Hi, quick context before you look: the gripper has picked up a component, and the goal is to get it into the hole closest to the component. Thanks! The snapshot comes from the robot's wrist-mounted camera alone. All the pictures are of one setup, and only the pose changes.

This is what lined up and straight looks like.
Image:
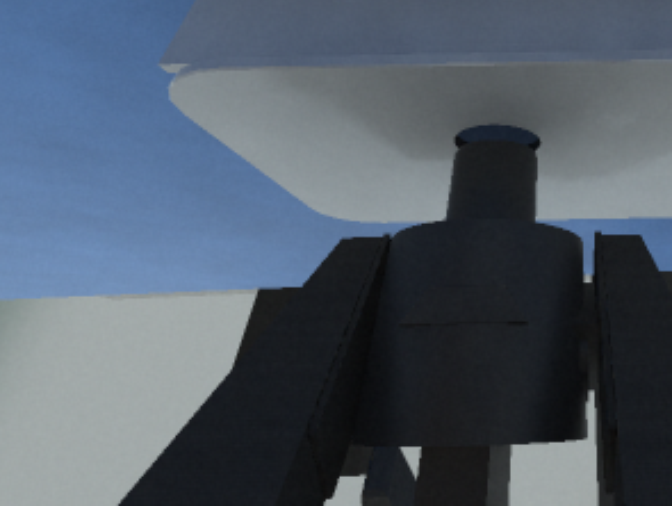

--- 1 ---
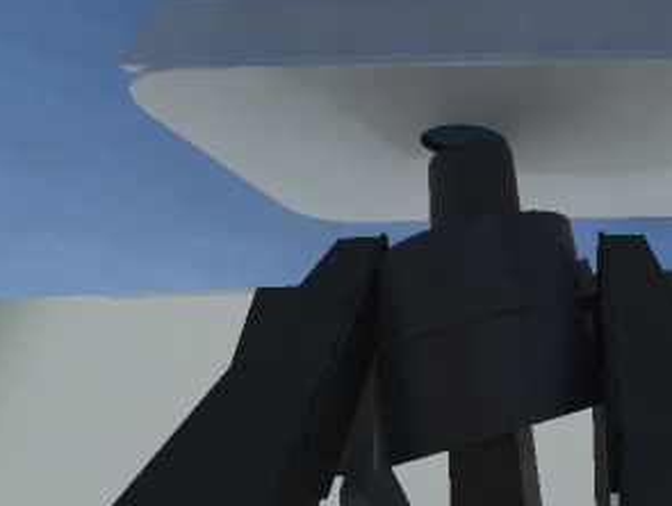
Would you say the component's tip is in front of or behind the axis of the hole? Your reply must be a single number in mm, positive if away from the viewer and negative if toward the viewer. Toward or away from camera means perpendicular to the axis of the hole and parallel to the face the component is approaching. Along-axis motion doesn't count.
-1.4
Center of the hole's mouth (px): (463, 142)
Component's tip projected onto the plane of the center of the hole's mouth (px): (472, 140)

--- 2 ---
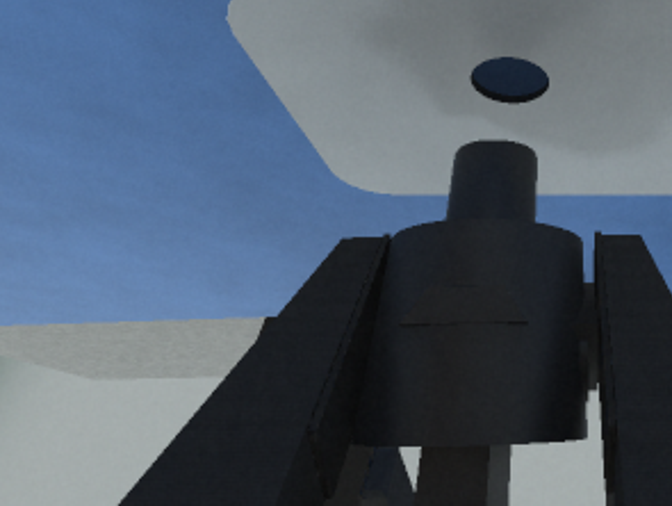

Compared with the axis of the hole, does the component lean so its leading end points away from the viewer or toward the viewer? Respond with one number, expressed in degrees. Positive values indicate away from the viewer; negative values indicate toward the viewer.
-6.7

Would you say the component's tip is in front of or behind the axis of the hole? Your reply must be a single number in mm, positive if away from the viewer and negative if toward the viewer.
+1.5
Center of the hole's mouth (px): (510, 81)
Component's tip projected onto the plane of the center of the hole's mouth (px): (505, 84)

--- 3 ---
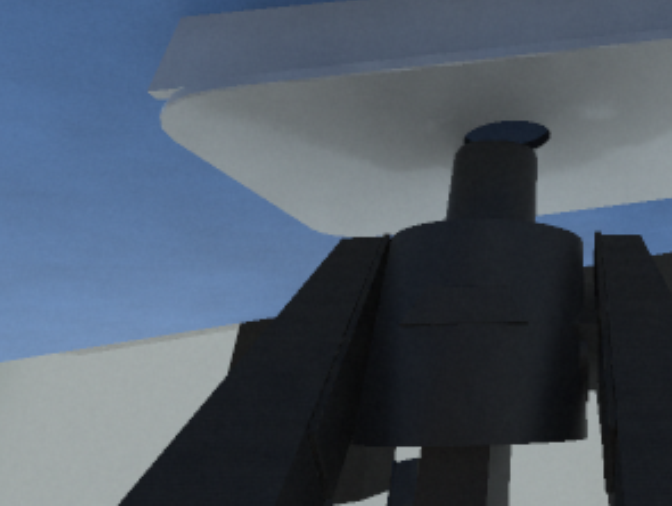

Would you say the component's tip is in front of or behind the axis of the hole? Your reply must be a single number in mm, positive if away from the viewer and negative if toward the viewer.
+1.9
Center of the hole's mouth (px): (507, 139)
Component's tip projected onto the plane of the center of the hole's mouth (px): (496, 143)

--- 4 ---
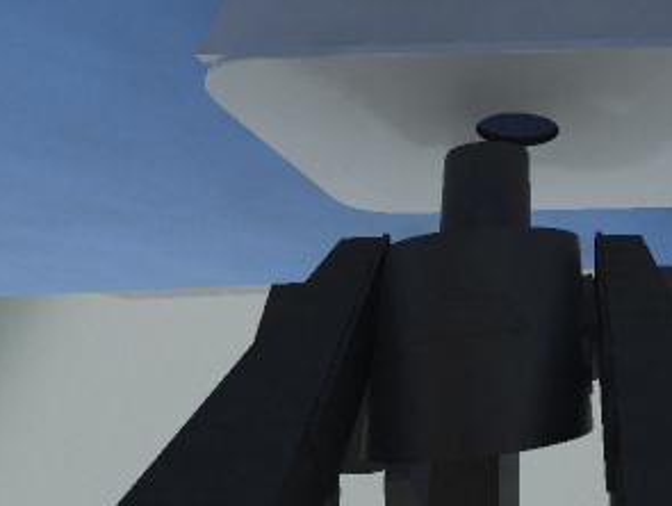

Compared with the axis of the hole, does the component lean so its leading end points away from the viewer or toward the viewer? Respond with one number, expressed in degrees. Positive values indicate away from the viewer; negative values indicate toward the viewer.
-3.8

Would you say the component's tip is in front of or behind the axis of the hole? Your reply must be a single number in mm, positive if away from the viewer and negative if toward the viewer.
-2.4
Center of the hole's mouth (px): (517, 130)
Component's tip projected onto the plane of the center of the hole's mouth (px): (490, 125)
